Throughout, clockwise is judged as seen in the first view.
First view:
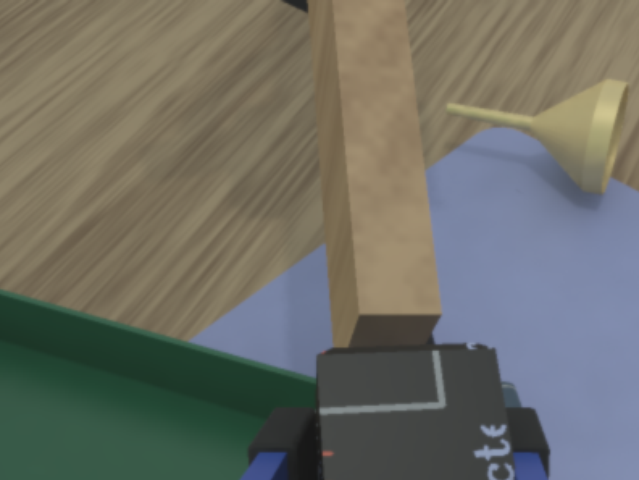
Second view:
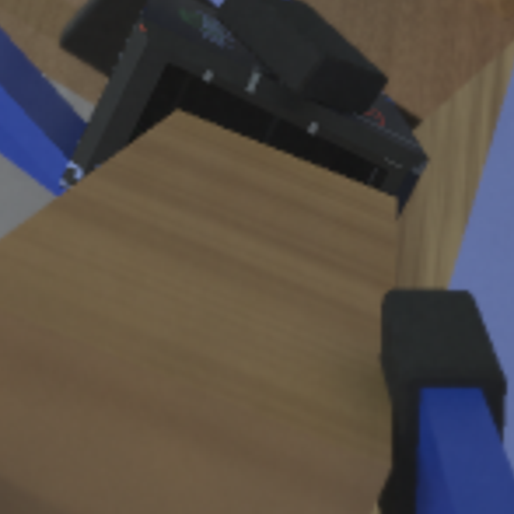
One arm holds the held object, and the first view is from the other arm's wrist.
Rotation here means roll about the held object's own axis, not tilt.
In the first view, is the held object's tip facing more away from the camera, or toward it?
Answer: Toward

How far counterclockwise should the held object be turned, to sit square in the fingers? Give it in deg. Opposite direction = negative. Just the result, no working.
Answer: -21

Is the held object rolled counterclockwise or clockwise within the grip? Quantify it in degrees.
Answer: Counterclockwise, 21 degrees
